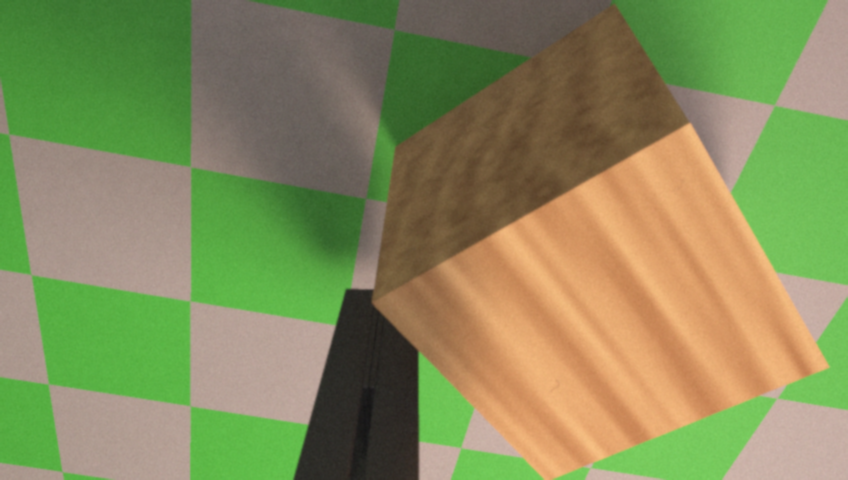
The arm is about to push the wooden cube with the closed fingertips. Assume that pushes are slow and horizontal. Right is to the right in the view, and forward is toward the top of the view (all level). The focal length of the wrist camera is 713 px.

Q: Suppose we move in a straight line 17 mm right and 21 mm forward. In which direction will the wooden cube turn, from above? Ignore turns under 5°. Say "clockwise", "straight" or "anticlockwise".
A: clockwise

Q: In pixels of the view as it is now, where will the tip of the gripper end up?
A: [485, 239]

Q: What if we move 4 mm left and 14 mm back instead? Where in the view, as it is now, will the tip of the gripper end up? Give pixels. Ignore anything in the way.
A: [363, 387]
